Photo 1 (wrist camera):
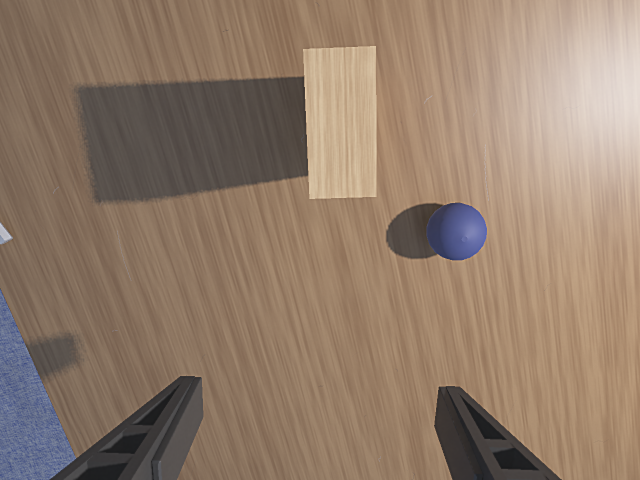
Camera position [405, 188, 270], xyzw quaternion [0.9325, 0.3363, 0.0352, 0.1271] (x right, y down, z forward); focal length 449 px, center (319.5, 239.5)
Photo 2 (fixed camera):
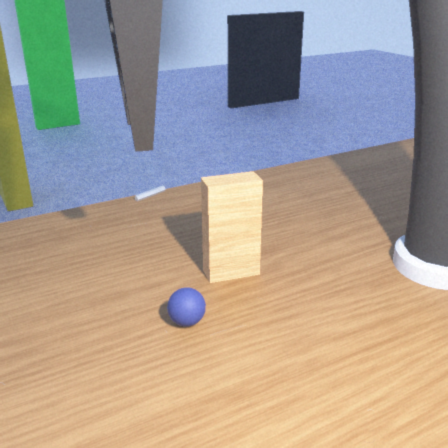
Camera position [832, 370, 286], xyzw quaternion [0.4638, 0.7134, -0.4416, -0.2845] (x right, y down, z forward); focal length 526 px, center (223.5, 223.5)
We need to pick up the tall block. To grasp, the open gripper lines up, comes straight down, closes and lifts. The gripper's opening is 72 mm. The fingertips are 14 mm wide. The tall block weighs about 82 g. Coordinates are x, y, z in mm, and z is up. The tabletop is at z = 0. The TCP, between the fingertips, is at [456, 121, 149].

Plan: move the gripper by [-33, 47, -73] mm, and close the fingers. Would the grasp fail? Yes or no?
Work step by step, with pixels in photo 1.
Open fingertips: [250, 180] and [416, 186]
Their height above the table: 76 mm
Way in: clear.
The fingers overlap it by 27 mm from their tips.
Width at the pads: 25 mm
Once gripped, the pads press on it head-on.
Weight: about 82 g
Center of mass: [338, 124], 24 mm horizontally from the middle of where it's gripped
The pads can hold that.
Answer: No
